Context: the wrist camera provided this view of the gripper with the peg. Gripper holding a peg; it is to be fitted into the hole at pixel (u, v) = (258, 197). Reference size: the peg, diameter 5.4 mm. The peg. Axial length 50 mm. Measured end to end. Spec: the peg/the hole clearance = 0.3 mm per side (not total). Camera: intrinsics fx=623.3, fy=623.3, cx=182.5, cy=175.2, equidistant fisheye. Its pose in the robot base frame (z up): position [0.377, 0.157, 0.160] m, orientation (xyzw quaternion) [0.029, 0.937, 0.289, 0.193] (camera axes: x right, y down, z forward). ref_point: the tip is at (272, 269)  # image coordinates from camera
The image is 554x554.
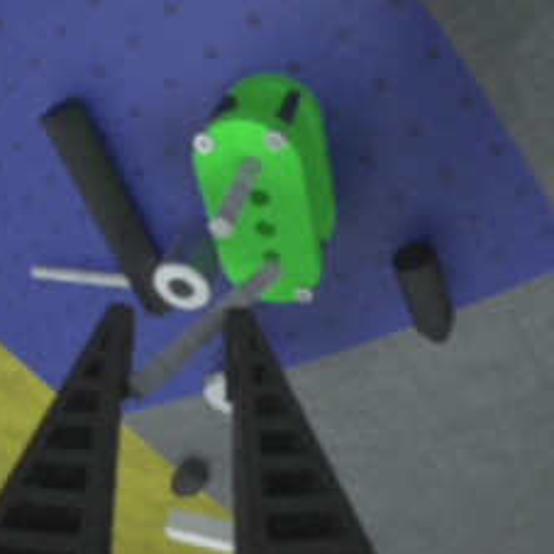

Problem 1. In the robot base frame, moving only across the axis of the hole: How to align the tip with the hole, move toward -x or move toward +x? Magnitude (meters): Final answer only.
+x, 0.0083 m

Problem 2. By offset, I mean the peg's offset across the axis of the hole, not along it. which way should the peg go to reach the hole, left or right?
left

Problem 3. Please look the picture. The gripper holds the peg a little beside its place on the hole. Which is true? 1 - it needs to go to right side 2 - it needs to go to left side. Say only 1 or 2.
2

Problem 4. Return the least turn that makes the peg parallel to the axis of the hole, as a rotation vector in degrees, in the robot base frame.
[-5, -21, 0]

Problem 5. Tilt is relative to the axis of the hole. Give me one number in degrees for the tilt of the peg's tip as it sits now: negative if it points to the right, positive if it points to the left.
-21°

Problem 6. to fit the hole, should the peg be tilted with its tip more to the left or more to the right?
left

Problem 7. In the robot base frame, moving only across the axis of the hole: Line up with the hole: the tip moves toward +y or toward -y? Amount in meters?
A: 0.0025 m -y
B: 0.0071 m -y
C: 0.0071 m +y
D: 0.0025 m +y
B

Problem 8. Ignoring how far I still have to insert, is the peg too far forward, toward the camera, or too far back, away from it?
It's too far back.
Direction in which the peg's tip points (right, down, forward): [0.66, -0.42, 0.62]
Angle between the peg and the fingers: 41°
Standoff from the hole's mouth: 0.0199 m
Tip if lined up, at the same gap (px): (238, 244)
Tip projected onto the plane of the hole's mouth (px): (290, 220)
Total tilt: 21°
